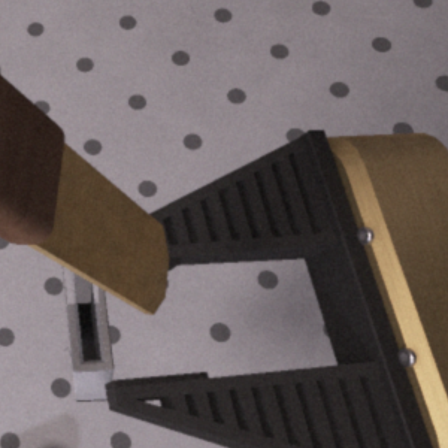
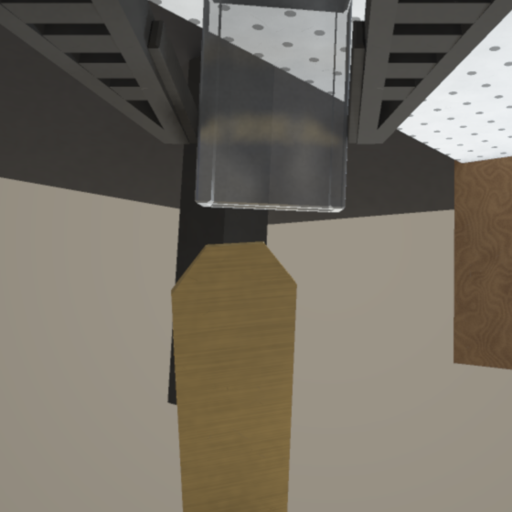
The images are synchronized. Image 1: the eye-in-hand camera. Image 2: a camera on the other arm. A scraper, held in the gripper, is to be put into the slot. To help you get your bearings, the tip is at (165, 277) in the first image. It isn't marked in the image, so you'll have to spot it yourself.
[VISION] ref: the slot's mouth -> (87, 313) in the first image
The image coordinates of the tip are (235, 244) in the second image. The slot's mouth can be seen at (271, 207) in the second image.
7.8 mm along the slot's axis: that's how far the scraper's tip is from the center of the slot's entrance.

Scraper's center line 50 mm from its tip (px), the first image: (82, 218)
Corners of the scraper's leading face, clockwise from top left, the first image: (165, 258), (169, 258), (165, 297), (161, 296)
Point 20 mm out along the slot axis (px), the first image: (86, 290)
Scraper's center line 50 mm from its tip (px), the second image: (236, 474)
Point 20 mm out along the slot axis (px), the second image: (267, 305)
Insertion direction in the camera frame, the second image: [0.04, -1.00, 0.02]
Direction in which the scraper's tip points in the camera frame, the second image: [0.06, -0.93, -0.36]
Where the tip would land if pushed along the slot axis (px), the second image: (237, 197)
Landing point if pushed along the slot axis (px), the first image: (163, 286)

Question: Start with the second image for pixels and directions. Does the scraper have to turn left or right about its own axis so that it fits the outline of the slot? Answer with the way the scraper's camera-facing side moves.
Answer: Left

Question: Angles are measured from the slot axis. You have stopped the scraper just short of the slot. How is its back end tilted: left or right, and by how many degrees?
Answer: Right, 1.6°

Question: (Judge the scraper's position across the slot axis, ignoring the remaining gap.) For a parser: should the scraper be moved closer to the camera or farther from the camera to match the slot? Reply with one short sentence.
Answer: It should be moved farther from the camera.

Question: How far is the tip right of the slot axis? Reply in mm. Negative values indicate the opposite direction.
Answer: -6.2

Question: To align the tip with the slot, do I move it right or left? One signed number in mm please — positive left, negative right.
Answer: -6.2

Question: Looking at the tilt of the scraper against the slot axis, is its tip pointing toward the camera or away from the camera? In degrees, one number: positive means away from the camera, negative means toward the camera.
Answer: -22.3

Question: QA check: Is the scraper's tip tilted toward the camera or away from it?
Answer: The tip is tilted 22.3° toward the camera.

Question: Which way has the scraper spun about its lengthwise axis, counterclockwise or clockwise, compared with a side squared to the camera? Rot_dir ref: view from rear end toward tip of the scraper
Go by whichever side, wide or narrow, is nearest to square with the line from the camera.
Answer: Clockwise
